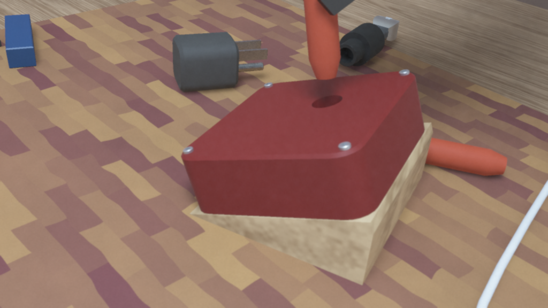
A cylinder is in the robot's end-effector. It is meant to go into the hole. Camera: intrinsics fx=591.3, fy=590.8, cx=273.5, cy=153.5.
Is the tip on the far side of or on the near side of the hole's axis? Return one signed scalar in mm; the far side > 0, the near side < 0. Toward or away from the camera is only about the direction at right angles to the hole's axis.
1.0

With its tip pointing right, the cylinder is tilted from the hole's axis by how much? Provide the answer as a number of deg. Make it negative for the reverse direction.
-9

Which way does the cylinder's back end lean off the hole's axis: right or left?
right

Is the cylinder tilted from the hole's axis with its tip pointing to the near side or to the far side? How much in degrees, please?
3° to the near side

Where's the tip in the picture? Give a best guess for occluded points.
(326, 77)

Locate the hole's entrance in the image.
(327, 101)

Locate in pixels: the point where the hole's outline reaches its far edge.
(325, 96)

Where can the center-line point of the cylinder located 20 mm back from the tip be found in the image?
(322, 29)

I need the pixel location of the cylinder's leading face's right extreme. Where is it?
(336, 76)

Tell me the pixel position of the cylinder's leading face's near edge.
(326, 79)

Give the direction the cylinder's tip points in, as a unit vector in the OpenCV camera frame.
[0.11, 0.93, 0.36]

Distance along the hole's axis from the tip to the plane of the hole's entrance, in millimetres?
10.3 mm

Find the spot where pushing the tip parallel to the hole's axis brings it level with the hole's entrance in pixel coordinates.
(331, 99)

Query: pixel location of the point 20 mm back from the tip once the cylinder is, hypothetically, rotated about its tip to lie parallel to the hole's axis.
(315, 31)

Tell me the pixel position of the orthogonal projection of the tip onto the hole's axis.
(321, 79)

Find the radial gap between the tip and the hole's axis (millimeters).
2.3
